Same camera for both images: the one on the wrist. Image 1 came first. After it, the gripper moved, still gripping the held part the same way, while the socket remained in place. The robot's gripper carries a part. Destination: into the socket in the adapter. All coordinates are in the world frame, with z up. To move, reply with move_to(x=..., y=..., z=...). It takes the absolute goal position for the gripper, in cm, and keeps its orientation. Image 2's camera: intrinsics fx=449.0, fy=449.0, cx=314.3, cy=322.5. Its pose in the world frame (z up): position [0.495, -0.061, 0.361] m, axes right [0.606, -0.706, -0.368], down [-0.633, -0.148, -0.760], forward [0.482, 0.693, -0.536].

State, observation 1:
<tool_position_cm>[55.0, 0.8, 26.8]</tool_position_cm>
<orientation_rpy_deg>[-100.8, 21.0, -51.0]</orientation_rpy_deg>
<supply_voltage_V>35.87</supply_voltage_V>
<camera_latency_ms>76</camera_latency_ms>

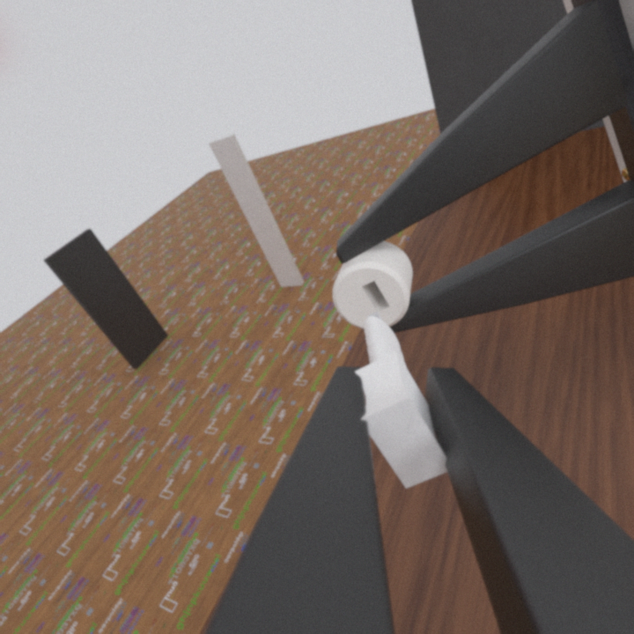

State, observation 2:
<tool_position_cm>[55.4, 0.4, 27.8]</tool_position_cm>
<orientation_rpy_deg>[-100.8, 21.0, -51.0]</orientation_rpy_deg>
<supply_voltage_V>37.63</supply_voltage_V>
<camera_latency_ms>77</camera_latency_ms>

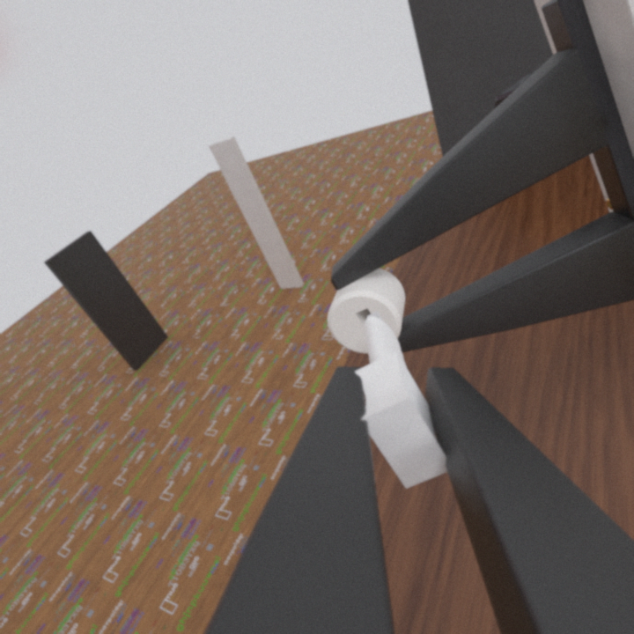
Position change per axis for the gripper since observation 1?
[0.4, -0.4, 1.0]
